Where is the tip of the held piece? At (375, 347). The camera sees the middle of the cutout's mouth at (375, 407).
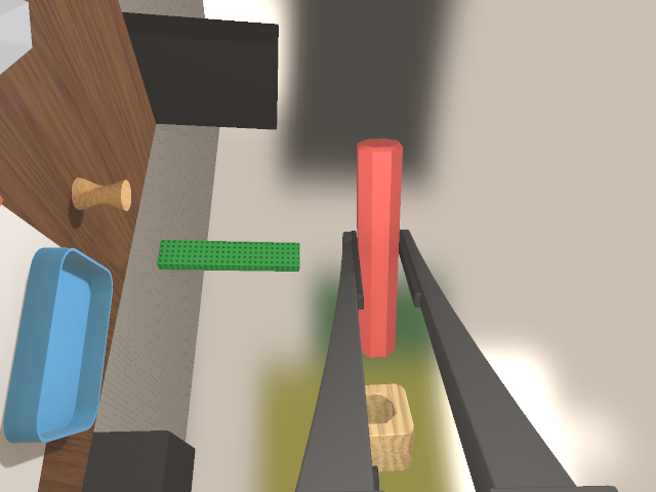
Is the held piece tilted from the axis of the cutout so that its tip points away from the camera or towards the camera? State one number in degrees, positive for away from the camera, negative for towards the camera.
0
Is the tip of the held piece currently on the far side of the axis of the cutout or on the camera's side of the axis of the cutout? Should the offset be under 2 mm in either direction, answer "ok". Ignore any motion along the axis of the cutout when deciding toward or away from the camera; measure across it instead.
ok
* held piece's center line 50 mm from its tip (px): (377, 224)
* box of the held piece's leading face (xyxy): [360, 338, 391, 357]
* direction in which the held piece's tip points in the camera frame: [0.03, 0.90, 0.43]
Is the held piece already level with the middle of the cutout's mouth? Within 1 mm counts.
no
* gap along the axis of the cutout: 29.9 mm
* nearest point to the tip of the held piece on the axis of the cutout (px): (375, 347)
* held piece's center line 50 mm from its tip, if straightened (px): (376, 224)
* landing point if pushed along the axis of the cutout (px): (375, 407)
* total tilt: 0 degrees
